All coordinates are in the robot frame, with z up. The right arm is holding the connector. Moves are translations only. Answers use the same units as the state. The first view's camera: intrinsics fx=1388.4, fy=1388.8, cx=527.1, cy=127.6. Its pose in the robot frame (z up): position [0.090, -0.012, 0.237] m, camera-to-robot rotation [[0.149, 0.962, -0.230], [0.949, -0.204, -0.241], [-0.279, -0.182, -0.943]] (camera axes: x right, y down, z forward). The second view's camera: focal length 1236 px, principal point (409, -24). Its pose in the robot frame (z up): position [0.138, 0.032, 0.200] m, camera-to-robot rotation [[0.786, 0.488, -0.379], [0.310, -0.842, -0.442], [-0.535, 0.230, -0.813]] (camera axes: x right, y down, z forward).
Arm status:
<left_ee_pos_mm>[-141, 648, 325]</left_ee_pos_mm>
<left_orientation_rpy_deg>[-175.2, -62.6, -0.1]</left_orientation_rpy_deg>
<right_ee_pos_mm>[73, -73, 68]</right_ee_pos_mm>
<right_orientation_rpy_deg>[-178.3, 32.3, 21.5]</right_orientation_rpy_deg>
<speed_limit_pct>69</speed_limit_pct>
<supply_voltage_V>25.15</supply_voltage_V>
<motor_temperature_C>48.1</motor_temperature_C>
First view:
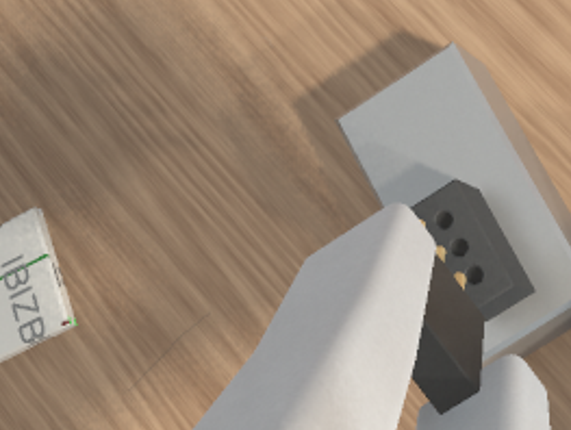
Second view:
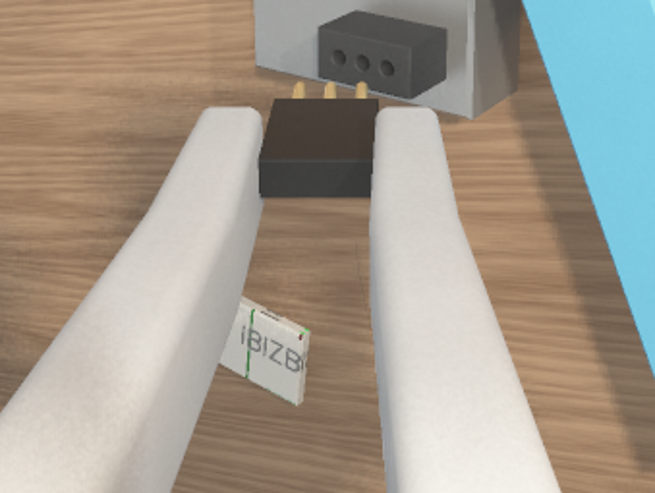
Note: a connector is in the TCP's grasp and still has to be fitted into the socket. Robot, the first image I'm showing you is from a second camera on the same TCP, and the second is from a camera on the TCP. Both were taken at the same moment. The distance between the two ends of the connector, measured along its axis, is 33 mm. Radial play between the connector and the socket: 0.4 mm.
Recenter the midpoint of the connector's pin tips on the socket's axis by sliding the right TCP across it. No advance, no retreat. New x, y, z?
[71, -74, 68]
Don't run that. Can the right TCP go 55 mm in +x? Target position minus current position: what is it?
[55, 0, 0]
